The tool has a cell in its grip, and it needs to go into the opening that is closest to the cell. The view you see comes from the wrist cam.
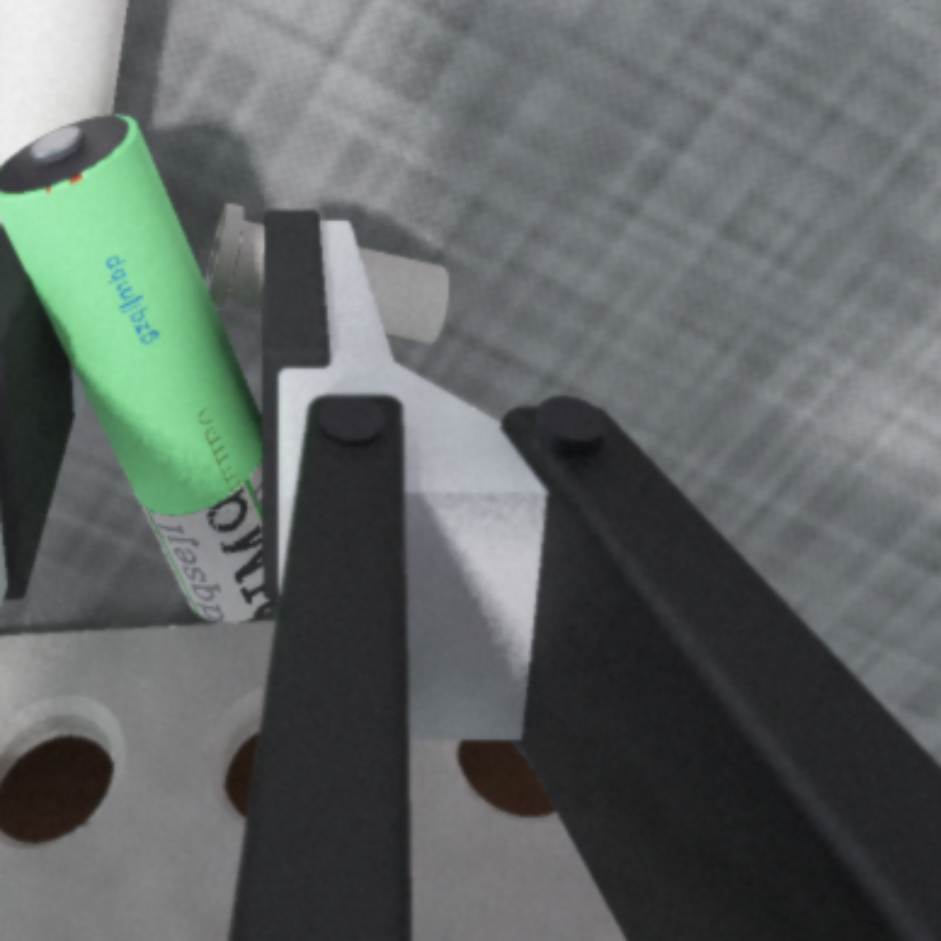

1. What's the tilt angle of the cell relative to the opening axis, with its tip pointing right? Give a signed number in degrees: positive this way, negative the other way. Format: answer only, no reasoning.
15

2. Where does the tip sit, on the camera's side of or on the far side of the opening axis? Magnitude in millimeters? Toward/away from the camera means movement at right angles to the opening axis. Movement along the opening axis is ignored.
3 mm to the camera's side

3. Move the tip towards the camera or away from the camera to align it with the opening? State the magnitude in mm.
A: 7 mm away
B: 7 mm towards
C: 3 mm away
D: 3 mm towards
C
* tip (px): (248, 562)
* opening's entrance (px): (283, 753)
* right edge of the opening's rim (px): (345, 743)
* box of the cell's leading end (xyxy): [184, 506, 313, 625]
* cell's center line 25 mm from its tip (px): (162, 372)
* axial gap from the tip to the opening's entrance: 32 mm
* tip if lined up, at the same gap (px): (261, 540)
